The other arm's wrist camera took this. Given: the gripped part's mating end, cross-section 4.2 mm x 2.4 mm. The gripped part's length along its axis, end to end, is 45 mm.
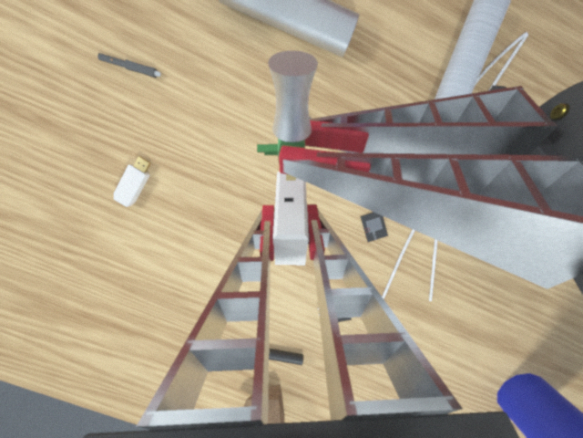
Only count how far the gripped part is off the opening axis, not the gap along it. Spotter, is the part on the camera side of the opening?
No
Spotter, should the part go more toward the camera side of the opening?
Yes
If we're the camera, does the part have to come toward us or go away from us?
toward us
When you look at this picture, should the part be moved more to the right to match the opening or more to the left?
left
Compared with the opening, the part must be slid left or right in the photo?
Left
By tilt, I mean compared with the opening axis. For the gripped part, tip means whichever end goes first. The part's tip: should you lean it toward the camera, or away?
toward
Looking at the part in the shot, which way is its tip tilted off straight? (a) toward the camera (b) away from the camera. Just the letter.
b
